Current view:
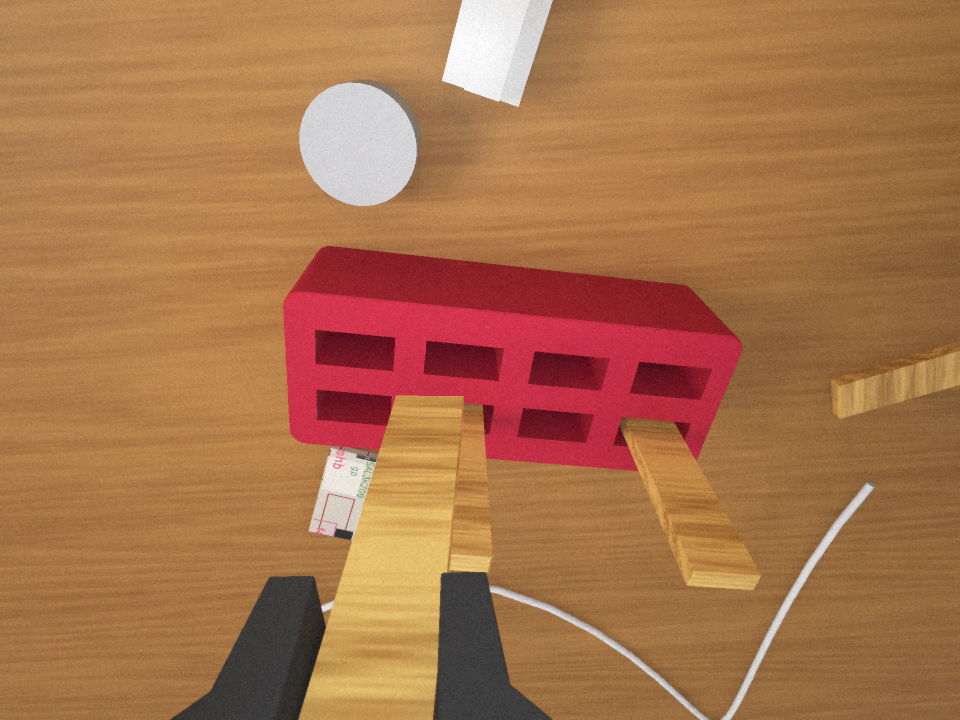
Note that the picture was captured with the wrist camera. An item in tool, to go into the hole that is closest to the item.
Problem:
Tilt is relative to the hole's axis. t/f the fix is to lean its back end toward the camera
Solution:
false

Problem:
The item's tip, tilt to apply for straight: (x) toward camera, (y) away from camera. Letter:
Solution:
x

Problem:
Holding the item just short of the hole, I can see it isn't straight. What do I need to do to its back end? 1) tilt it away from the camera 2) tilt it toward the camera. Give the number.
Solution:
1

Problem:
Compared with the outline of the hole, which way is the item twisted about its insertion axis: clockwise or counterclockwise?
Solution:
It's twisted counterclockwise.

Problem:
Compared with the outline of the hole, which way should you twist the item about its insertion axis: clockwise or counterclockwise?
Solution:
Twist it clockwise.

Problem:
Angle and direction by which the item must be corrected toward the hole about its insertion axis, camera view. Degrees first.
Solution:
8° clockwise

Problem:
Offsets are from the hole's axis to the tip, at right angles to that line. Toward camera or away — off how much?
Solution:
3.5 mm toward the camera.

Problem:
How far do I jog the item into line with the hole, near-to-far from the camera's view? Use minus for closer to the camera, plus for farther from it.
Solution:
+3.5 mm

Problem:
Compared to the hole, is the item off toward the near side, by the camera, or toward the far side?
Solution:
Toward the near side, 3.5 mm.

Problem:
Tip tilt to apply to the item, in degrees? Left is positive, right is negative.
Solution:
+3°

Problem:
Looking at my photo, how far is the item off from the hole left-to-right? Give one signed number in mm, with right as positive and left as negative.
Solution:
-7.9 mm

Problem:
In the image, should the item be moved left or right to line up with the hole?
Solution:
Right
